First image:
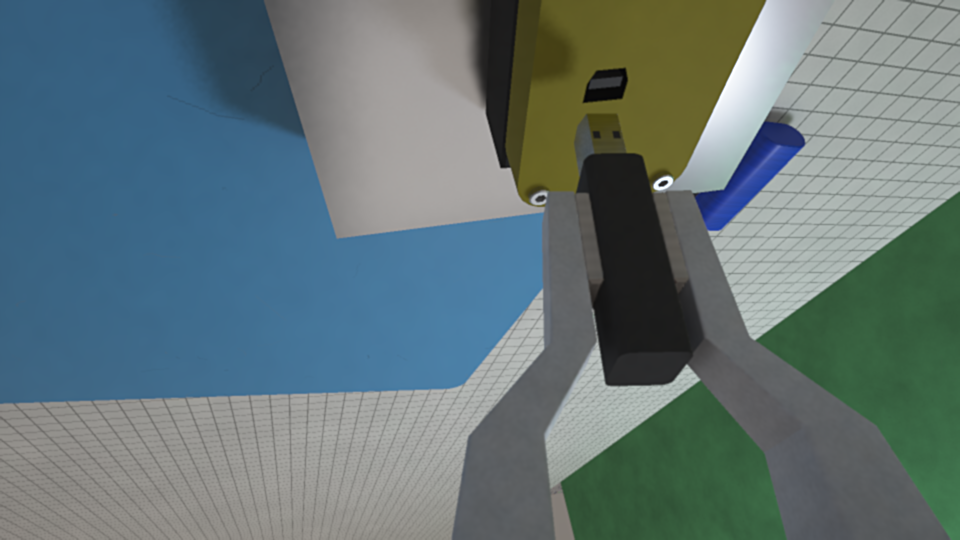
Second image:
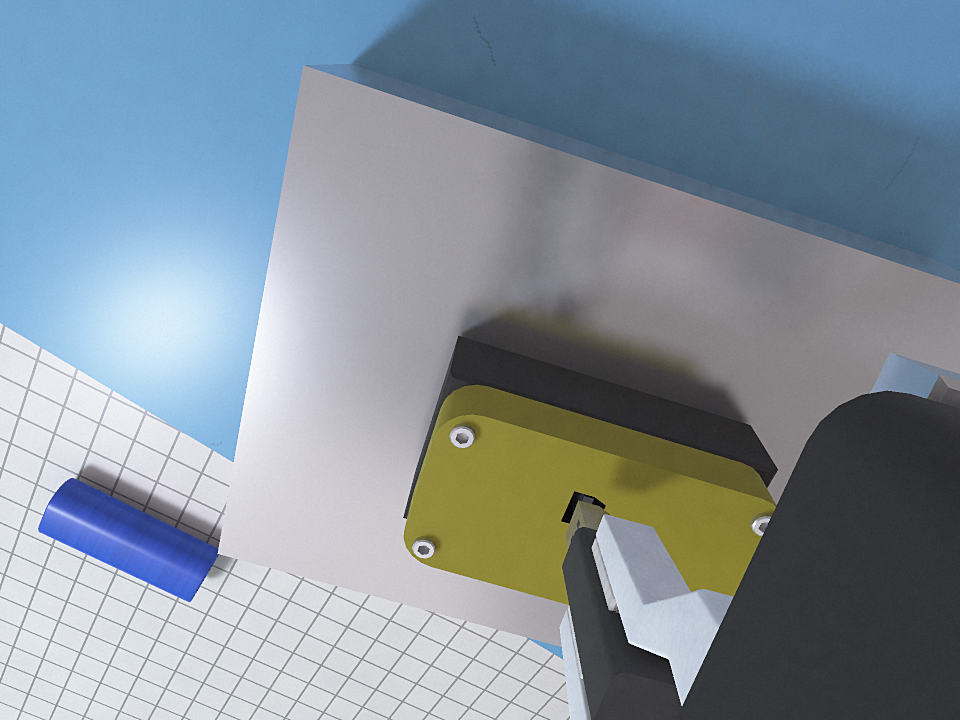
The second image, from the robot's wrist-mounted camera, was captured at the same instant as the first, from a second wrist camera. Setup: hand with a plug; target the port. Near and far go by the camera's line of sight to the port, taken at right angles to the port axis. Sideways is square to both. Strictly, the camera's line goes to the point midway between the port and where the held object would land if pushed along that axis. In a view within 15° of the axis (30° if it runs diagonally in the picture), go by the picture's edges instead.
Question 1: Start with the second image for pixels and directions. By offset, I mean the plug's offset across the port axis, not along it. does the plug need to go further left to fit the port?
yes

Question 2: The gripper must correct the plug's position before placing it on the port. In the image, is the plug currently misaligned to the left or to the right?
To the right

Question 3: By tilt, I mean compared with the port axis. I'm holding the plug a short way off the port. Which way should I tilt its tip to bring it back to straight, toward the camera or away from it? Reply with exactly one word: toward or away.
toward

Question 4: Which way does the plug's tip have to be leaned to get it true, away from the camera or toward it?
Toward

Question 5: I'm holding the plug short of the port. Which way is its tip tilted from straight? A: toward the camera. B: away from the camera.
B

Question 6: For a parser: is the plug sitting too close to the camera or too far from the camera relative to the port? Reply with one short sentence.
It is too close to the camera.

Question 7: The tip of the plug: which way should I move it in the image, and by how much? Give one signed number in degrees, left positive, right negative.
-4°
